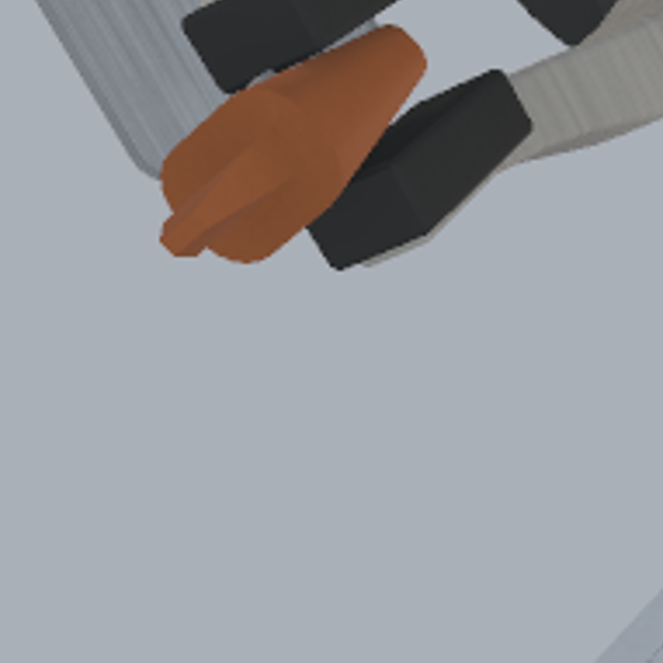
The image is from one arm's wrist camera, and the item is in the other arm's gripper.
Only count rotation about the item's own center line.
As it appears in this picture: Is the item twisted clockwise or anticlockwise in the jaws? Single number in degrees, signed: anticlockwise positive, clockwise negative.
+13
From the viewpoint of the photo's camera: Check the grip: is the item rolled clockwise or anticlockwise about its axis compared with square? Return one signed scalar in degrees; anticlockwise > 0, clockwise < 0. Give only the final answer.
+13
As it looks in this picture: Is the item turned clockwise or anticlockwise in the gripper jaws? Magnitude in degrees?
13° anticlockwise
